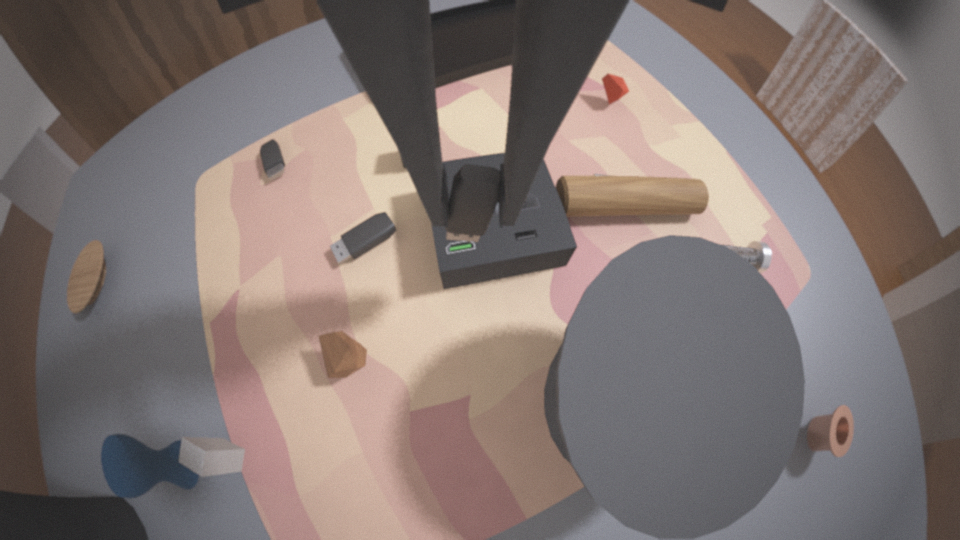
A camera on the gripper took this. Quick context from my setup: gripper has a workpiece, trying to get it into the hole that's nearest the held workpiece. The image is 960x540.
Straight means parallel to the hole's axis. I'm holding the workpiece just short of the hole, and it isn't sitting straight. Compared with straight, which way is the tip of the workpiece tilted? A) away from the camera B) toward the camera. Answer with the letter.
B

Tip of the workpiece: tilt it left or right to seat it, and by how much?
Right by 11°

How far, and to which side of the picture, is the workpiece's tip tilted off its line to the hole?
11° to the left

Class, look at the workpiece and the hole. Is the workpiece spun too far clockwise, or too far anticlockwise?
clockwise

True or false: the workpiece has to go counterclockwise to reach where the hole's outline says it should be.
True.

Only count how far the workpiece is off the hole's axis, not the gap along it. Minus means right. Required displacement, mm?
1.2 mm

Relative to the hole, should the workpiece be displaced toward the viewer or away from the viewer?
Away from the viewer

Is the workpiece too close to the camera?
Yes.
